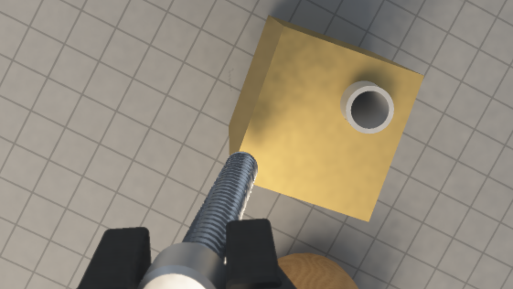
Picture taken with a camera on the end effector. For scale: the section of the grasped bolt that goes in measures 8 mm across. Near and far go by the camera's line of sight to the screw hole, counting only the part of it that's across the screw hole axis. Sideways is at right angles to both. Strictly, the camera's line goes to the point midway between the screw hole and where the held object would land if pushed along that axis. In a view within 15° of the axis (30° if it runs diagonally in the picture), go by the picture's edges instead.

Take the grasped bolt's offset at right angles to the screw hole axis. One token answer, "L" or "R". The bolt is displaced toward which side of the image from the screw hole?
L
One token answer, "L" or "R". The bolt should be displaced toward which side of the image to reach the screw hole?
R
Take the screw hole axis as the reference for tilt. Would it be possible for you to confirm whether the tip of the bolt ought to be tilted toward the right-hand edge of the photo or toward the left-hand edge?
It ought to be tilted toward the left-hand edge.
